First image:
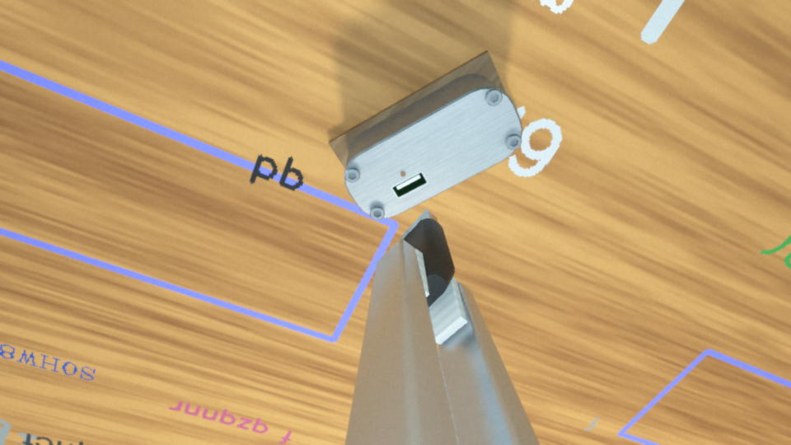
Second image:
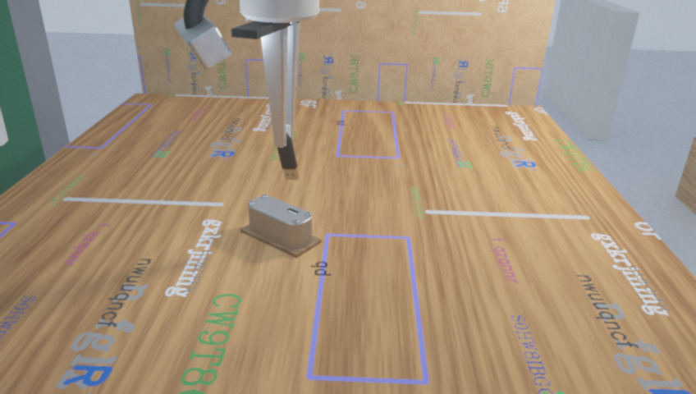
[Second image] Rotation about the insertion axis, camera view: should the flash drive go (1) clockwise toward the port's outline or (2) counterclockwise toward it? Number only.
1

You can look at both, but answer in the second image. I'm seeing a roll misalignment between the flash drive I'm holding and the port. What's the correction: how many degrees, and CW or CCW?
19° CW

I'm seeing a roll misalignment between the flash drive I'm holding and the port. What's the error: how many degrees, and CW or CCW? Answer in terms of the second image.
19° CCW

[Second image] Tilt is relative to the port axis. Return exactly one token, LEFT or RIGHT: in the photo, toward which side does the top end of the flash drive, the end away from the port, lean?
LEFT

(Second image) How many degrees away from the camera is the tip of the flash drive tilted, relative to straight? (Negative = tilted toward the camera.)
6°

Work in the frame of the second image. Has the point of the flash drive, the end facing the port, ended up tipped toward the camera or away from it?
Away from it

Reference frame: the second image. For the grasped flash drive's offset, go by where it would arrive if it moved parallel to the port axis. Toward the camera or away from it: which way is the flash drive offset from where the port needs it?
Away

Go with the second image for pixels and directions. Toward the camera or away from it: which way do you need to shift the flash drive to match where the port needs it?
Toward
